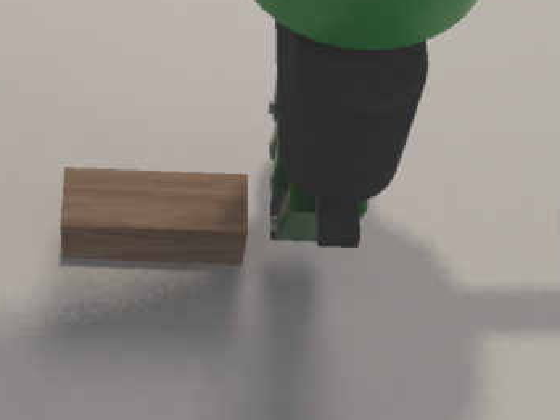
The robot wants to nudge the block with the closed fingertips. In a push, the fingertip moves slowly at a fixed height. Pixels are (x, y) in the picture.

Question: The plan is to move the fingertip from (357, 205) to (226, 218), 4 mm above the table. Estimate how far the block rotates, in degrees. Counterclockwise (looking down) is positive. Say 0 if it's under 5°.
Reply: 0

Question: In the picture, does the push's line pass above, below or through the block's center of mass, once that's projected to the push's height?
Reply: Through it

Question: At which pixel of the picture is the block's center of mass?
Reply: (153, 216)
